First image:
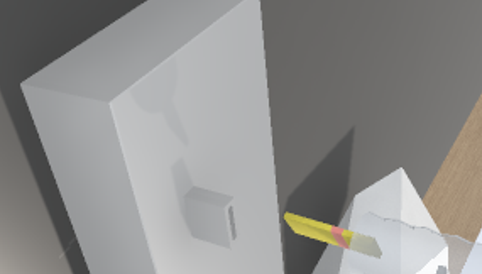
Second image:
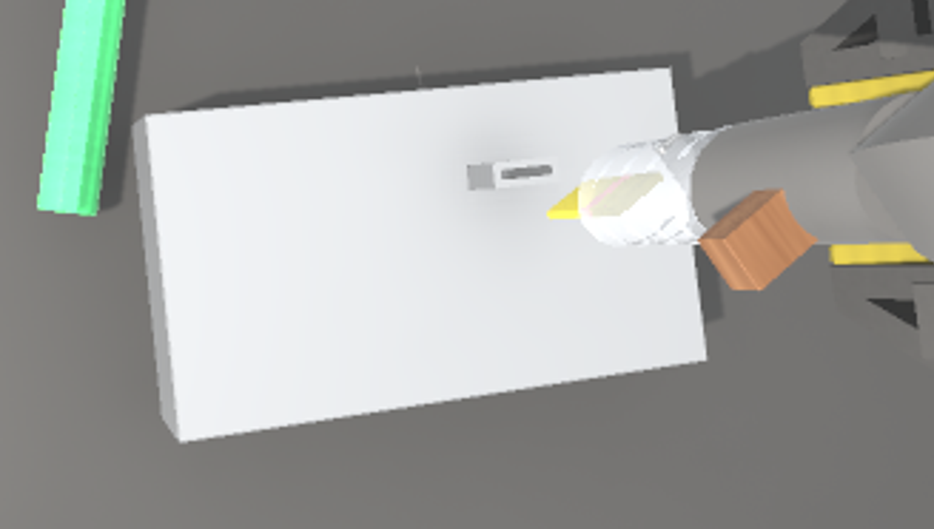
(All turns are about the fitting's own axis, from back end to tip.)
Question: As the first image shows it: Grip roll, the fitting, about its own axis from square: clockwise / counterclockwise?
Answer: Counterclockwise
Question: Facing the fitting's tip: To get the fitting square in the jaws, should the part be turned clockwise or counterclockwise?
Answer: Counterclockwise
